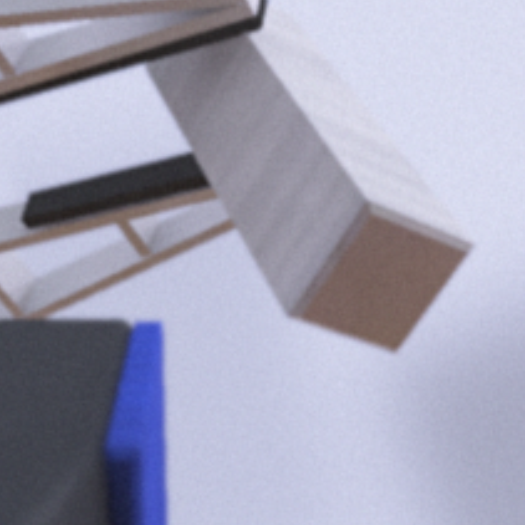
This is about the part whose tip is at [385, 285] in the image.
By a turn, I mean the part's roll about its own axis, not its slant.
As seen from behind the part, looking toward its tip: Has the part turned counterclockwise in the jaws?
No

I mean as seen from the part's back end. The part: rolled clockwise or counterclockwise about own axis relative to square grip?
Clockwise

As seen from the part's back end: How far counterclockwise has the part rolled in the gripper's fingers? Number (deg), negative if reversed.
-30

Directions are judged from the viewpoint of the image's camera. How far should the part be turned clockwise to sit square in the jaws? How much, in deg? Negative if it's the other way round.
+30
